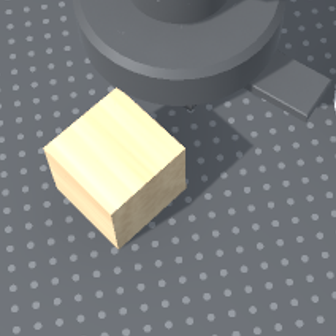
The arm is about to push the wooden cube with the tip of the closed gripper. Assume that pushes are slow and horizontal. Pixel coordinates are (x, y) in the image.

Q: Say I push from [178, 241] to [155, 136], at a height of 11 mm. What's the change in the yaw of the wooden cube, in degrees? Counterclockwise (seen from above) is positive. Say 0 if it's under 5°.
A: 48
